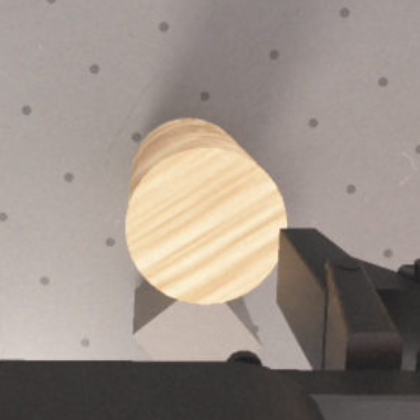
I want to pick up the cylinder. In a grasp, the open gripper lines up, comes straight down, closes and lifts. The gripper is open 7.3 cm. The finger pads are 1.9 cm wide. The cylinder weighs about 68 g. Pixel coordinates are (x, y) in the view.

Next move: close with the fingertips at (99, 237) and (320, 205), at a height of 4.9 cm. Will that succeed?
Yes.
